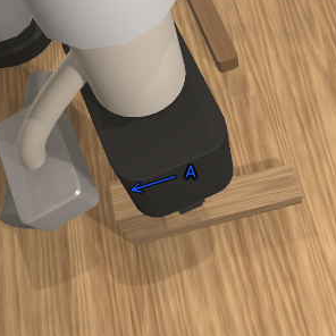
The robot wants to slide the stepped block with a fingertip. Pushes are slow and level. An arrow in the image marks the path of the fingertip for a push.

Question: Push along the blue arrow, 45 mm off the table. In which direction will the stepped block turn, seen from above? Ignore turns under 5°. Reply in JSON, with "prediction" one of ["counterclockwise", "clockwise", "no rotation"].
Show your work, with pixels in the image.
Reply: The push goes from [175, 176] to [131, 190].
In the image, it goes mostly left.
The center of mass is at [186, 205]. Projected to the push's height, it's at [181, 192].
The push's line passes above the center of mass.
Pushing left, above the center of mass, turns it counterclockwise.
Answer: {"prediction": "counterclockwise"}
